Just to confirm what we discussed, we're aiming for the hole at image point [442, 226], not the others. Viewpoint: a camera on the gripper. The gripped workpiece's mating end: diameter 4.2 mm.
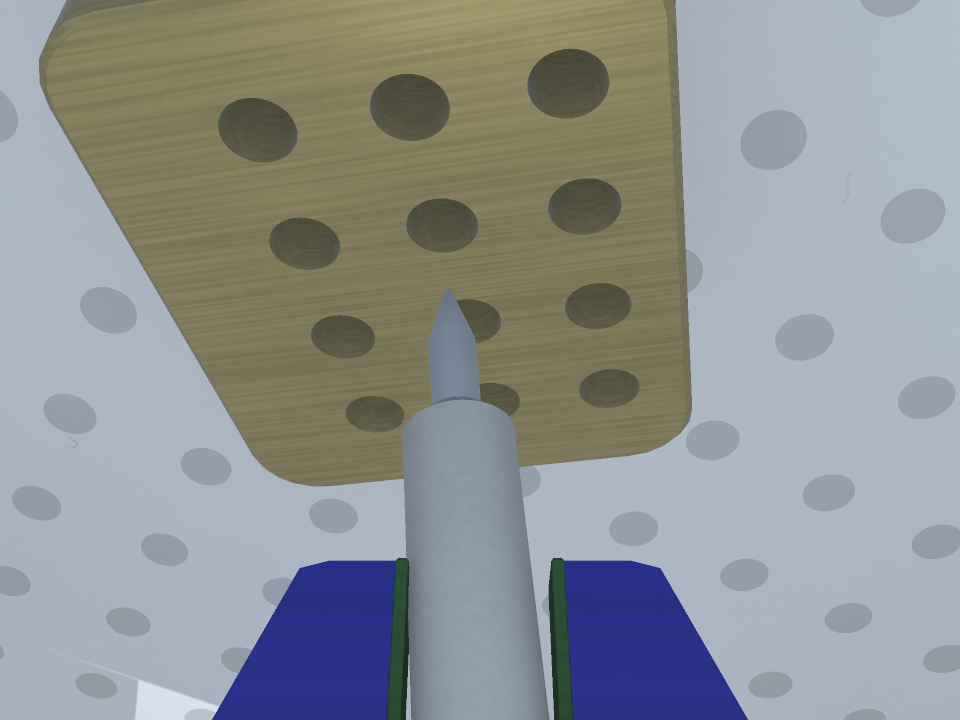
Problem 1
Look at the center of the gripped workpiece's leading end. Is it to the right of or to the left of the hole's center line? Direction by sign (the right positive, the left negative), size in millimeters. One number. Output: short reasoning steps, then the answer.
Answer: Tip at [448, 291], hole at [442, 226]
Gap along the axis ≈ 2.3 mm
Pushed straight in, it lands at [448, 274]
Its miss has a component of 8.0 px to the right
Scale that way ≈ 10.75 px/mm
Offset = 8.0 / 10.75 = 0.7 mm
=> 0.7
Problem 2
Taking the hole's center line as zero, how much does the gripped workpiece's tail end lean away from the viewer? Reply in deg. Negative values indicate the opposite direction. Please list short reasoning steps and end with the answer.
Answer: Tip at [448, 291]
30 mm back along its center line: [469, 573]
If it were straight, that would be at [439, 576]
The difference has a component of 2.2 px toward the viewer
At about 6.67 px/mm, that's 2.2 / 6.67 = 0.3 mm
Its tail end leans asin(0.3 / 30) = 1° that way, so its tip points away from the viewer
=> -1
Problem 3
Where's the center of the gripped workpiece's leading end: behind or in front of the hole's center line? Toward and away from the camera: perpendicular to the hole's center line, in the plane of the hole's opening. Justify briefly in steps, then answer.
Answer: Tip at [448, 291], hole at [442, 226]
Gap along the axis ≈ 2.3 mm
Pushed straight in, it lands at [448, 274]
Its miss has a component of 48.3 px away from the viewer
Scale that way ≈ 7.88 px/mm
Offset = 48.3 / 7.88 = 6.1 mm
=> Behind
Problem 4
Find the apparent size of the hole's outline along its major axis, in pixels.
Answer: 72
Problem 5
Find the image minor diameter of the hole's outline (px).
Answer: 54
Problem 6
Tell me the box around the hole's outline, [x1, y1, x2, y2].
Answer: [406, 198, 478, 252]
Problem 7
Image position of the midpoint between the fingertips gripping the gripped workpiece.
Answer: [480, 572]
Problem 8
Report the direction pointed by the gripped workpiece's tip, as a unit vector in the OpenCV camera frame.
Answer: [-0.07, -0.75, 0.66]
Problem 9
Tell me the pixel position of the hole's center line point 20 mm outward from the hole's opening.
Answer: [435, 397]
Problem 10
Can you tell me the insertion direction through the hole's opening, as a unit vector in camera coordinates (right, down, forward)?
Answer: [0.00, -0.76, 0.66]
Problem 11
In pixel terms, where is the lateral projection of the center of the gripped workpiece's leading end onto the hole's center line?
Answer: [441, 243]
